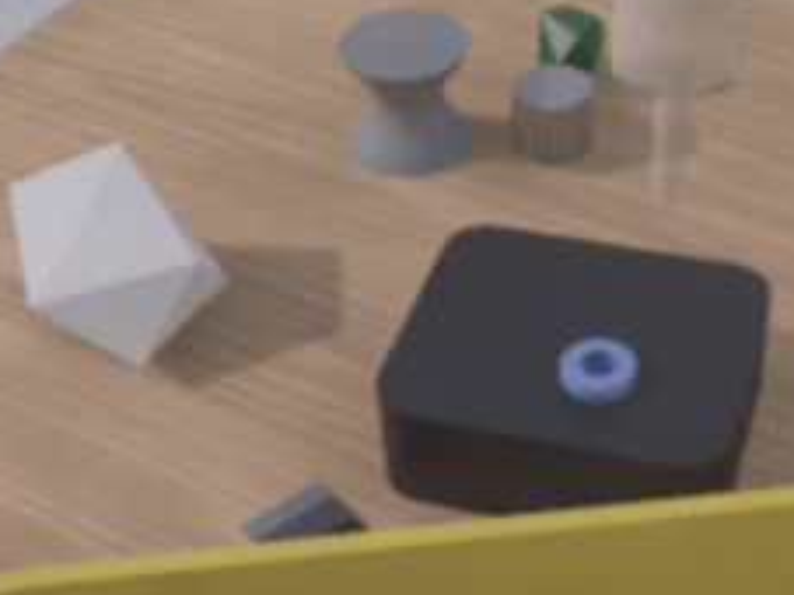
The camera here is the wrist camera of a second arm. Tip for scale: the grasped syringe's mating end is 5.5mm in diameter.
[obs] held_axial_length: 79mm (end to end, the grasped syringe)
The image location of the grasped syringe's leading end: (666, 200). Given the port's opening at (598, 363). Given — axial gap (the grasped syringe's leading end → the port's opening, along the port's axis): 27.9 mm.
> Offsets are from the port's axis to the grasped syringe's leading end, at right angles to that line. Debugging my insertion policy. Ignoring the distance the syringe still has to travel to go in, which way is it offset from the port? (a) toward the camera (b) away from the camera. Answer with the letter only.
b
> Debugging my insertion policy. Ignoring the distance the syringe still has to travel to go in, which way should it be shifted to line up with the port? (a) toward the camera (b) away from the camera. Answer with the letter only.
a
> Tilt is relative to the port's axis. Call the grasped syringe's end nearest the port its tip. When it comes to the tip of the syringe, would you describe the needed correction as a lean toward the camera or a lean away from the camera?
Away
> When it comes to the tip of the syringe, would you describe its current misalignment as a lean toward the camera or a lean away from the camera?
Toward
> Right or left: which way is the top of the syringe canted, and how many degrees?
Right, 2 degrees
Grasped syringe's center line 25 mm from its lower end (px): (680, 33)
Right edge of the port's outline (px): (618, 364)
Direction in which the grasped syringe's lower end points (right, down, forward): [-0.01, 0.83, 0.55]
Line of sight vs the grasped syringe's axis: 63°
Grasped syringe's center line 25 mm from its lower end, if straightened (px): (673, 49)
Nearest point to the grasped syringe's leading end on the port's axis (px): (600, 218)
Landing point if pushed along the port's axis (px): (659, 345)
